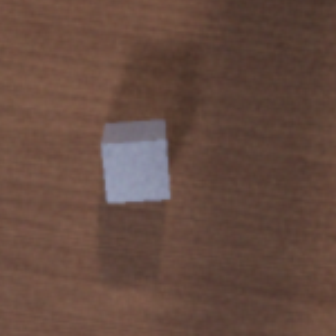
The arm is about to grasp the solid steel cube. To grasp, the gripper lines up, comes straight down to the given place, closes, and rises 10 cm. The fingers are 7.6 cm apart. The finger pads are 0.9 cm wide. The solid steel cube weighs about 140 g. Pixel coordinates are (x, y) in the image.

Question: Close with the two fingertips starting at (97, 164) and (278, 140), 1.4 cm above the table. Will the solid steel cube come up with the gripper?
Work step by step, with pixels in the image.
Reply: Way in: clear.
The fingers overlap it by 1.2 cm from their tips.
Width at the pads: 2.5 cm
Once gripped, the pads press on it head-on.
Weight: about 140 g
Center of mass: (136, 160), 0.1 cm horizontally from the middle of where it's gripped
The pads can hold that.
Answer: Yes
